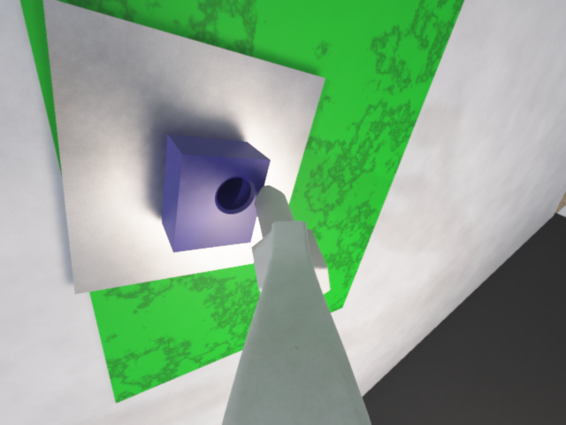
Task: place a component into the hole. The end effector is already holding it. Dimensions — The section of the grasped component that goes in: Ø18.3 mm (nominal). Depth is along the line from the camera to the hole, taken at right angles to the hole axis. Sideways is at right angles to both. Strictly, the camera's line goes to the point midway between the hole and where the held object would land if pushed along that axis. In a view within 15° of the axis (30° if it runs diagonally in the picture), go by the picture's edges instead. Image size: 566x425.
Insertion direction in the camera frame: [-0.51, -0.50, 0.70]

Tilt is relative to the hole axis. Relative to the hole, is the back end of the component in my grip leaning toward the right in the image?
No
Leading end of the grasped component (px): (267,190)

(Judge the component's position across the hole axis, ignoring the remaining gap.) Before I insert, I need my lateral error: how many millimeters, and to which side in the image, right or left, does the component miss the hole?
15.3 mm, right

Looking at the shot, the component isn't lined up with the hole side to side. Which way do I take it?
Left

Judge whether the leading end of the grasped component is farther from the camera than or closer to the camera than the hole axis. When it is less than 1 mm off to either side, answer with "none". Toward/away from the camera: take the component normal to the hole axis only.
Farther

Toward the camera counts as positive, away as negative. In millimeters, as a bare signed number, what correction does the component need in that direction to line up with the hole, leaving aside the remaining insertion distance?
11.6
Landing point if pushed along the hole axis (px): (265,189)
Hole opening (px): (235,195)
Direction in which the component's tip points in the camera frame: [-0.21, -0.64, 0.73]
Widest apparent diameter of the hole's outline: 37 px
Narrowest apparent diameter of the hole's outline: 30 px
